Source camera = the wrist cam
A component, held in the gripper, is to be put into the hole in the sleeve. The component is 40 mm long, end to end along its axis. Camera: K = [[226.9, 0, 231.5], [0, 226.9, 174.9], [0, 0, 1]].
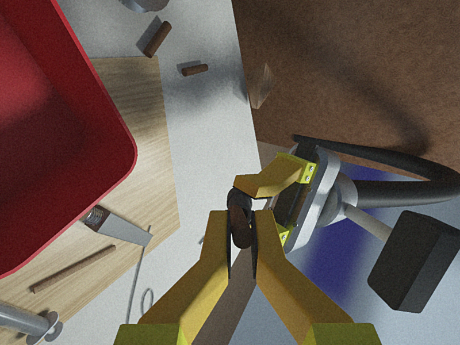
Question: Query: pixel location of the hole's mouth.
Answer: (240, 215)
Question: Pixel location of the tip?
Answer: (235, 212)
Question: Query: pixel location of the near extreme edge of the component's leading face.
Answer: (234, 205)
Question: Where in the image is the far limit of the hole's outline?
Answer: (240, 222)
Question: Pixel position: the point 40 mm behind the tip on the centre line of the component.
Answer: (243, 238)
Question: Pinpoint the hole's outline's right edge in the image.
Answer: (247, 215)
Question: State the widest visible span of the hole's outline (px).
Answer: 16 px
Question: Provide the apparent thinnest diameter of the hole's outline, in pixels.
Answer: 15 px
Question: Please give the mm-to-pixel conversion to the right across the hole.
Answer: 1.6
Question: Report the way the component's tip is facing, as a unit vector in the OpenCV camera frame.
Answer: [-0.07, -0.11, 0.99]
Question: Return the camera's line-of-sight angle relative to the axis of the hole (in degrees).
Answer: 23.7 deg
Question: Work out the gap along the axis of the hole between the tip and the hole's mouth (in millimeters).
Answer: 1 mm
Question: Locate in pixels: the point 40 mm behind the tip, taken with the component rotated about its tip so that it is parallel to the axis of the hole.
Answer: (235, 249)
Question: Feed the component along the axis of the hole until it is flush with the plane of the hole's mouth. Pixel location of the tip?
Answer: (235, 211)
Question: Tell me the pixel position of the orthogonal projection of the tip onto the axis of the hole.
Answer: (240, 216)
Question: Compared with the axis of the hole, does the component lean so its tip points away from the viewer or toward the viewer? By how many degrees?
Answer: away, 7.0 deg
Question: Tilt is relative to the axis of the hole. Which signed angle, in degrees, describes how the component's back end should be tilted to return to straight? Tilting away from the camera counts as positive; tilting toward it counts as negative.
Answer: +7.0°
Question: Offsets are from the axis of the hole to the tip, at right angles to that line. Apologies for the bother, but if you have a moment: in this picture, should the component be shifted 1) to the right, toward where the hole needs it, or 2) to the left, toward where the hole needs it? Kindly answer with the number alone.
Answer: 1
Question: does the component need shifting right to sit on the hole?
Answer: yes
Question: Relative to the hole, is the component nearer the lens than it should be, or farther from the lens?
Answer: Nearer
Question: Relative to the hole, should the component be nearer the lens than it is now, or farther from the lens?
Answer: Farther
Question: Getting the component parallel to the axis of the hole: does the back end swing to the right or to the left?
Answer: left
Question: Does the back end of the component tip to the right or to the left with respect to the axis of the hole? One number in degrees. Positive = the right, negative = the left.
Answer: 5.1
